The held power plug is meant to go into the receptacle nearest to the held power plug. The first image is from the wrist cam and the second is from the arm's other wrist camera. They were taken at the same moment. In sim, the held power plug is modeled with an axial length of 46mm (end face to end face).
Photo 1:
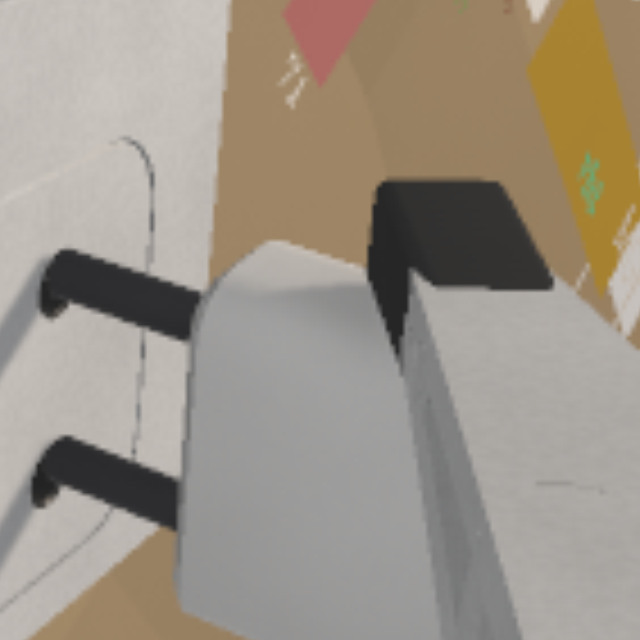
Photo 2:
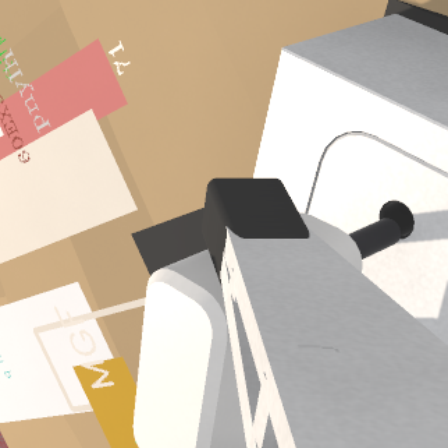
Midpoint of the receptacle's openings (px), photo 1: (54, 382)
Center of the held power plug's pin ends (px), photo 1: (55, 366)
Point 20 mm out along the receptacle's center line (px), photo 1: (255, 449)
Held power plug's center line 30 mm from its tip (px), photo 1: (363, 482)
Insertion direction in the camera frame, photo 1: [-0.83, -0.29, 0.48]
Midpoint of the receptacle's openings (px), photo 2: (379, 269)
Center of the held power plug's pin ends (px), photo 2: (377, 282)
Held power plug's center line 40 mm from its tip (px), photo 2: (202, 369)
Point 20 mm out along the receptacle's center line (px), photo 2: (293, 310)
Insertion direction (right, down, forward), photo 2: [0.83, -0.34, 0.45]
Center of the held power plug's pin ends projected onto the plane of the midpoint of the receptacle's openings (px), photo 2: (378, 281)
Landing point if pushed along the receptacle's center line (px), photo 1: (51, 364)

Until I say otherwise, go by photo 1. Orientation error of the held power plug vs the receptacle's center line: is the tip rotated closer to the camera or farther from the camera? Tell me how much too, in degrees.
Farther, 1 degree

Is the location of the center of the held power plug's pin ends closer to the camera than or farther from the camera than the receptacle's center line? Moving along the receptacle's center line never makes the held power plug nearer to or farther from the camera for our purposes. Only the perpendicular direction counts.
Closer

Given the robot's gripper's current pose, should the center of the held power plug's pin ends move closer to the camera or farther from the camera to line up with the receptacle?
Farther

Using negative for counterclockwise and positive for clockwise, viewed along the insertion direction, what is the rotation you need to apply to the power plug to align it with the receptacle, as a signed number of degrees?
+5°

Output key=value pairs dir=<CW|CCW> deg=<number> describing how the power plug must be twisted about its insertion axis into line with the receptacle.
dir=CW deg=5

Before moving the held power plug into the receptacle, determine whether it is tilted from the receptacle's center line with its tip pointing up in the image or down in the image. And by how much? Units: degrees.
Up, 2 degrees

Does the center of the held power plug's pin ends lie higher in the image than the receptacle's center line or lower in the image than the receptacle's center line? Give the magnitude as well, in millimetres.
Higher, 1 mm

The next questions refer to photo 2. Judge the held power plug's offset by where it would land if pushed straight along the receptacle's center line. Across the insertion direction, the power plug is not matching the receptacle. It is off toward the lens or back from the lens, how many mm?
Back from the lens, 1 mm.

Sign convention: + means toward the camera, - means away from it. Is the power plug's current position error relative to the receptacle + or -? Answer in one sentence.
The error is -.
